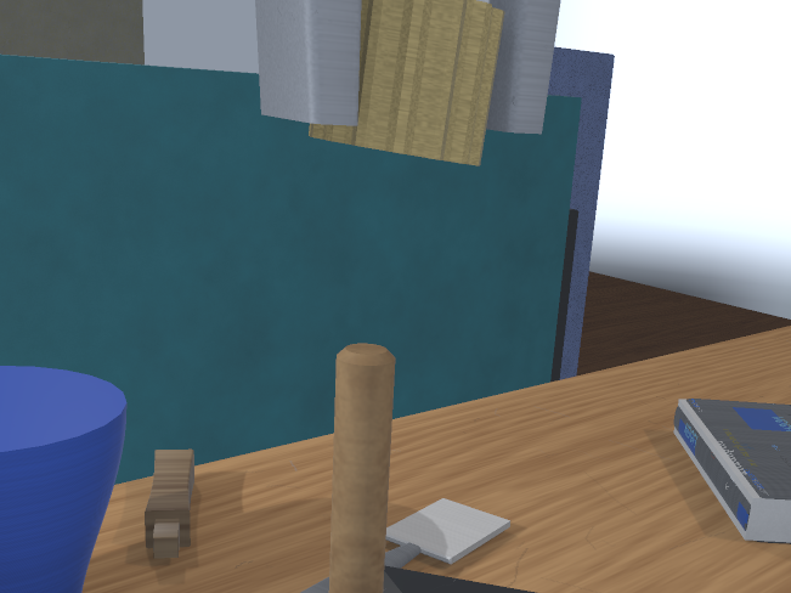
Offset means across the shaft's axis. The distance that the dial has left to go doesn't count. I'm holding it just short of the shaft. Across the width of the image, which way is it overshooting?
To the right.
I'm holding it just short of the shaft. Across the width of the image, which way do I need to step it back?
To the left.
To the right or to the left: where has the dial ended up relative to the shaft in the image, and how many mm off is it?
To the right, 3 mm
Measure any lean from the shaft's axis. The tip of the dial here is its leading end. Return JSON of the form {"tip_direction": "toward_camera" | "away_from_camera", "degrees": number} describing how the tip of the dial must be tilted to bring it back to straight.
{"tip_direction": "away_from_camera", "degrees": 3}
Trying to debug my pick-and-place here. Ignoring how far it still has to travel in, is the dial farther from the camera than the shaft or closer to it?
Farther
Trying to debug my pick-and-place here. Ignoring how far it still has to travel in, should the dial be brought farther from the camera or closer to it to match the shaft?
Closer
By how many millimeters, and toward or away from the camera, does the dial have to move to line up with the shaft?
2 mm toward the camera.
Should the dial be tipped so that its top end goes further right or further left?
left
